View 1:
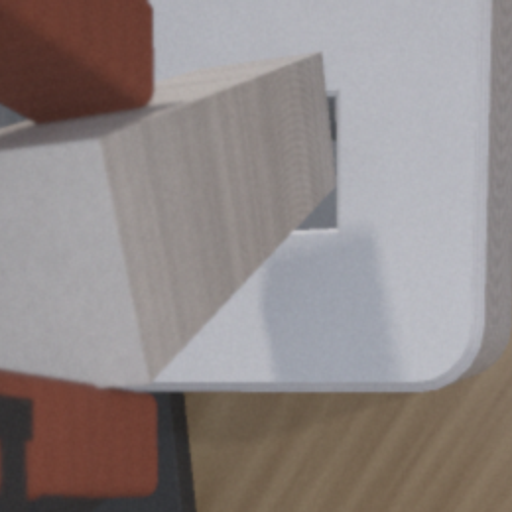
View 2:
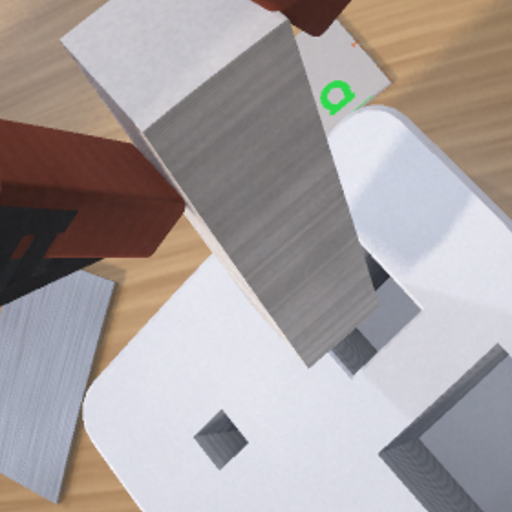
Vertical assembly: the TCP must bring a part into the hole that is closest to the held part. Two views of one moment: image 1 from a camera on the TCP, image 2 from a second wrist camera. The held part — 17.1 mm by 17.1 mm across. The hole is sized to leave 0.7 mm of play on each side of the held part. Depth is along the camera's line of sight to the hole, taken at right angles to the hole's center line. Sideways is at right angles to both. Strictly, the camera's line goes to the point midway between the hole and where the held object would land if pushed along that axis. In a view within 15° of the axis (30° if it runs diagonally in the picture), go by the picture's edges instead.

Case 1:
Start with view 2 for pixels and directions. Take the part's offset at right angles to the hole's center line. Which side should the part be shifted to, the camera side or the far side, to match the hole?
The camera side, 4.3 mm.

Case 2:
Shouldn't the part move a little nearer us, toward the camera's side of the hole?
Yes

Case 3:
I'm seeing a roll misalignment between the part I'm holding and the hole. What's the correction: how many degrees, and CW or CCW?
2° CW

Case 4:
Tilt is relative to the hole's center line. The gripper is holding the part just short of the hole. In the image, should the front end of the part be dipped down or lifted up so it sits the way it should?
up

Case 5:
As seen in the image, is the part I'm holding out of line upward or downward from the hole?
downward

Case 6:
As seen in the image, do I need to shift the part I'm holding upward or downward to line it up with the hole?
upward

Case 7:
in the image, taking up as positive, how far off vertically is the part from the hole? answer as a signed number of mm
-1.3 mm

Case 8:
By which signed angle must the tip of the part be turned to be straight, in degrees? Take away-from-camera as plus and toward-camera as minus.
-5°

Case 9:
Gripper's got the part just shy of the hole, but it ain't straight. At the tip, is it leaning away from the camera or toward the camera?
Away

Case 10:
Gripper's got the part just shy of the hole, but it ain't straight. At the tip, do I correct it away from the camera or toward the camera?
Toward
